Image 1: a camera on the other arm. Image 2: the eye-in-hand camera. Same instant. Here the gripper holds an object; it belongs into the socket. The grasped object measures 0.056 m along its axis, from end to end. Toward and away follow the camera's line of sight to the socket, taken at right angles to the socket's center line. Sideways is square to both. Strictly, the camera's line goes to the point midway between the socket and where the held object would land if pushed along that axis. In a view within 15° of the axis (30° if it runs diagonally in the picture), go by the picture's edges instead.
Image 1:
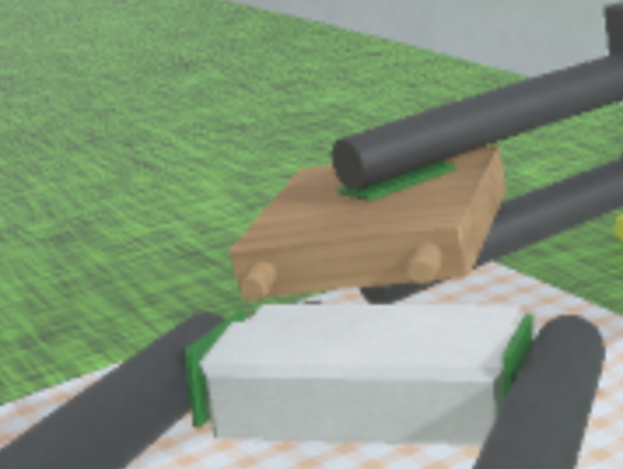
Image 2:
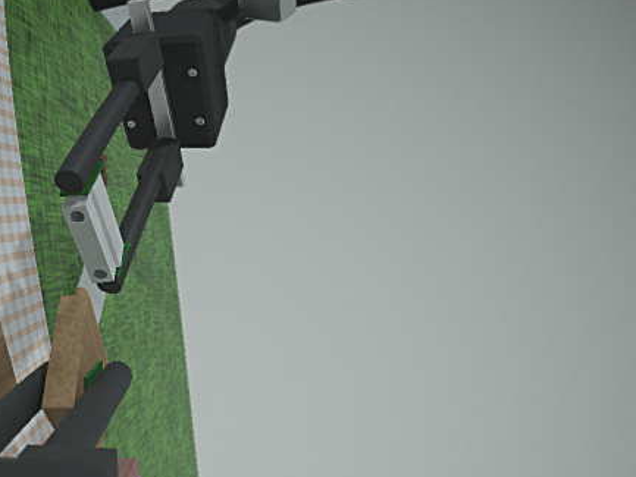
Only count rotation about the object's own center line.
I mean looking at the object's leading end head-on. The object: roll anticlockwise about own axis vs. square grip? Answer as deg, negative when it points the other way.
0
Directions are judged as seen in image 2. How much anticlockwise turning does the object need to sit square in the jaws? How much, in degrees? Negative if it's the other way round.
0
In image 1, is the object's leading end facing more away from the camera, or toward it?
Toward
